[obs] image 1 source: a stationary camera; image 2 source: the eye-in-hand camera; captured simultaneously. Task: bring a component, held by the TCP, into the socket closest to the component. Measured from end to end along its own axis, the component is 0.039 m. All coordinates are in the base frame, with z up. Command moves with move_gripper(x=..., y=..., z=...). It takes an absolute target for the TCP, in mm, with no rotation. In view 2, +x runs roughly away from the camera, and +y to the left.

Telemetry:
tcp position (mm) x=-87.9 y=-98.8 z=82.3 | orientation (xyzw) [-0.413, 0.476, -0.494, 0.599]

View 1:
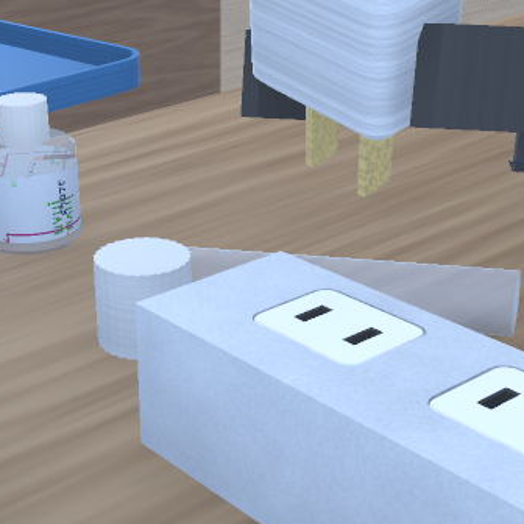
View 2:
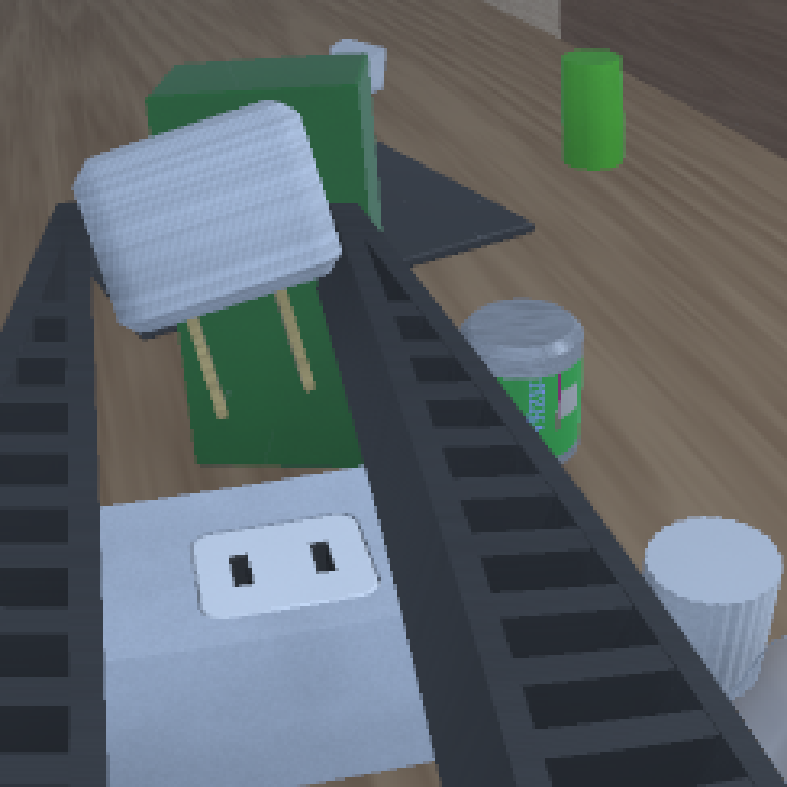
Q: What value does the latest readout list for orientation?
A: [-0.413, 0.476, -0.494, 0.599]
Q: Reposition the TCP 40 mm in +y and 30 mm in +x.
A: move_gripper(x=-57.9, y=-58.8, z=82.3)
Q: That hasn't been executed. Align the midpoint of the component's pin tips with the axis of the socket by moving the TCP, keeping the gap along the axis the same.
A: move_gripper(x=-87.9, y=-99.1, z=82.3)
